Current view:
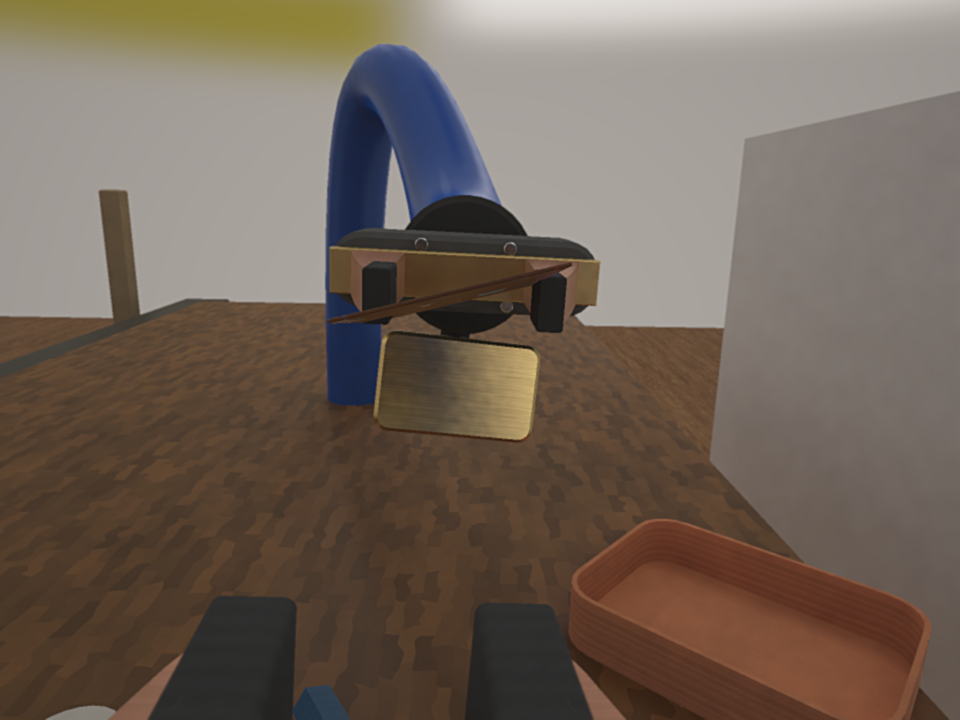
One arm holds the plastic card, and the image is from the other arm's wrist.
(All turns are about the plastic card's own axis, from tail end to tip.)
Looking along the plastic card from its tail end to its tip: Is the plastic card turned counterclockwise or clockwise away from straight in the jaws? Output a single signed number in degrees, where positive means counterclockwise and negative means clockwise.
-16

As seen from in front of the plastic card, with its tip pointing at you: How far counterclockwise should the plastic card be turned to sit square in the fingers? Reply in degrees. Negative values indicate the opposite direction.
-16

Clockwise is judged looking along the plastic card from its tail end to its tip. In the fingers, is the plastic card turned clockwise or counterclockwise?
Clockwise

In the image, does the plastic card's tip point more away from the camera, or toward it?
Toward
